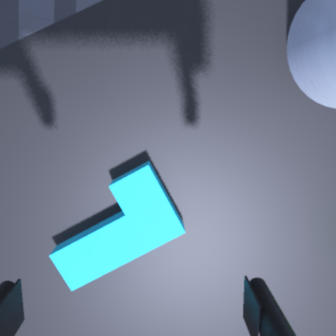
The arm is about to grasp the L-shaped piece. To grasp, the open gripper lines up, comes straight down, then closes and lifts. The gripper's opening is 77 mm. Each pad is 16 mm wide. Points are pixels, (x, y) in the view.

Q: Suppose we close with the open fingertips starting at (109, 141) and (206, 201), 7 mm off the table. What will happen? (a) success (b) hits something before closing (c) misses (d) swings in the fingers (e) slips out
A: e
